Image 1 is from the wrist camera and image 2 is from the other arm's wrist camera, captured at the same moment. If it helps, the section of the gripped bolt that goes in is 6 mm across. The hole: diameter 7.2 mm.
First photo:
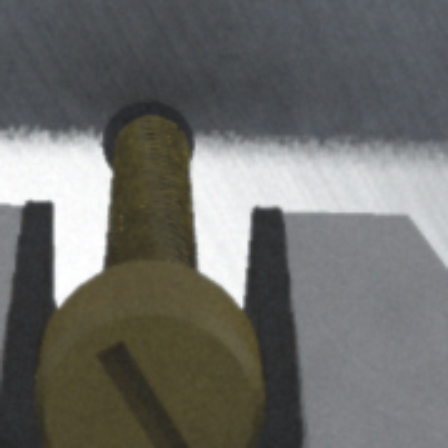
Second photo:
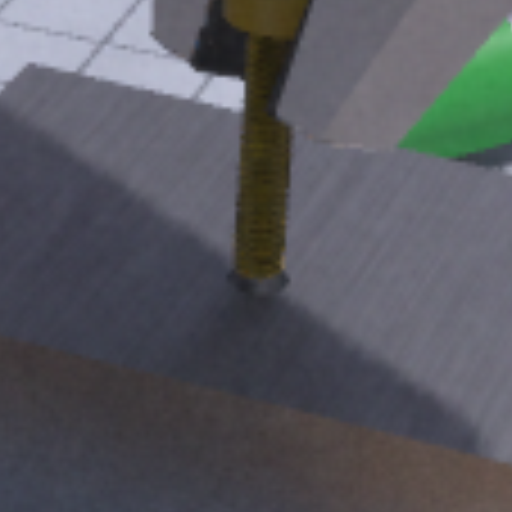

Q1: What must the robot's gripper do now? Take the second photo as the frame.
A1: It's lined up and straight, so guide it straight in.
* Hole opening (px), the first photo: (148, 145)
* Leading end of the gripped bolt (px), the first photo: (151, 151)
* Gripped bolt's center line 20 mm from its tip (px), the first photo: (150, 261)
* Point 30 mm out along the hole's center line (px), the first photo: (145, 326)
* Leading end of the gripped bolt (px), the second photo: (257, 267)
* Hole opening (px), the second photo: (258, 278)
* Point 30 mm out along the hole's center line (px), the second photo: (274, 47)
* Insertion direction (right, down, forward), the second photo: [-0.08, 0.81, 0.58]
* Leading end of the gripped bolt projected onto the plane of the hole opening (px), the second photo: (256, 277)
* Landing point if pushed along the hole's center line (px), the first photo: (151, 145)
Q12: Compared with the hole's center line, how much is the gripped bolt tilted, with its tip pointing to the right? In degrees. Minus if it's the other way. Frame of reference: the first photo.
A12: 0
